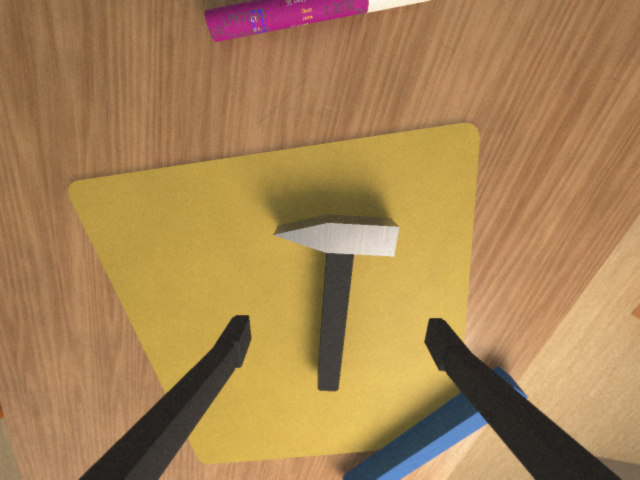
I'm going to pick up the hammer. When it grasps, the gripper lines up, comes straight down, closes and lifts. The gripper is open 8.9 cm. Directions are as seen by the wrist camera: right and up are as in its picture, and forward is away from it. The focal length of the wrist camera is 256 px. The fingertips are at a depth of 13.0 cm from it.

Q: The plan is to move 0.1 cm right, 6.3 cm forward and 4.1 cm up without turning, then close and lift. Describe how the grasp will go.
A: The fingers miss it, and close on air.

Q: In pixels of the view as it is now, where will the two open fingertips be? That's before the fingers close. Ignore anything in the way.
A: [274, 244] and [392, 246]
